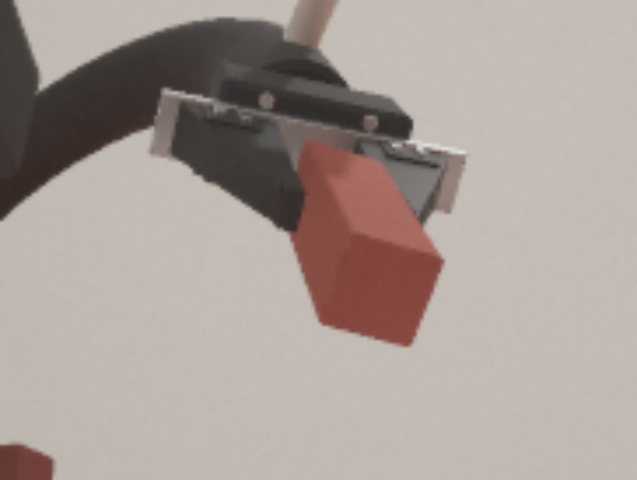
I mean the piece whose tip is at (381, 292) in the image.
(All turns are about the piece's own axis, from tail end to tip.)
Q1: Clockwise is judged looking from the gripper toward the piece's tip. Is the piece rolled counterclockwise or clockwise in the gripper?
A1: counterclockwise
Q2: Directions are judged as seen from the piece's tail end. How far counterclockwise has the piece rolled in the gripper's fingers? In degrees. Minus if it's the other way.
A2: 6
